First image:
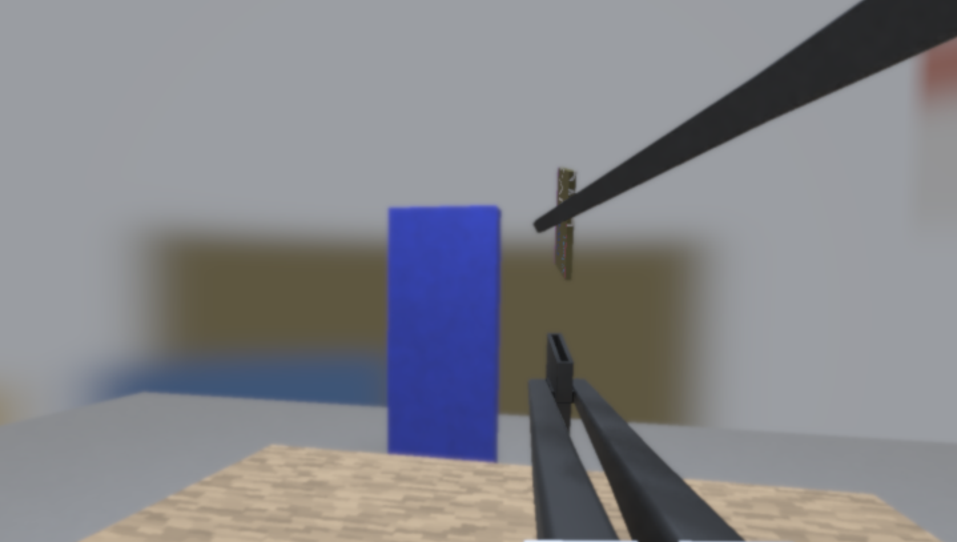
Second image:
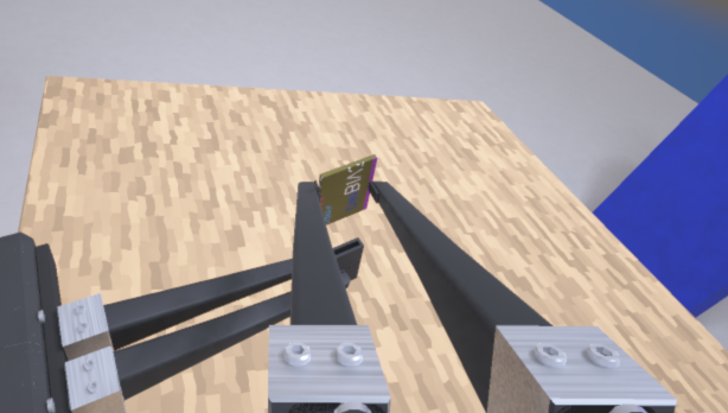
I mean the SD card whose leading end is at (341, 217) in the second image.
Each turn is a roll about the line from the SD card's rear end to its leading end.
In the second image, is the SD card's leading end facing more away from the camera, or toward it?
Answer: Away
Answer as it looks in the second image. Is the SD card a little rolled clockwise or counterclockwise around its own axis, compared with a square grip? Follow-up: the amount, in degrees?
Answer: 25 degrees counterclockwise
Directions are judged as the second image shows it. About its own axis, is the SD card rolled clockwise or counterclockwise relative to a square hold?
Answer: Counterclockwise
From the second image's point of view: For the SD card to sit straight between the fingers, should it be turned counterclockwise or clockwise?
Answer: Clockwise
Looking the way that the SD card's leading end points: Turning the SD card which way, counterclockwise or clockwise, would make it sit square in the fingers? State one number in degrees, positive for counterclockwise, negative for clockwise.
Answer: -25
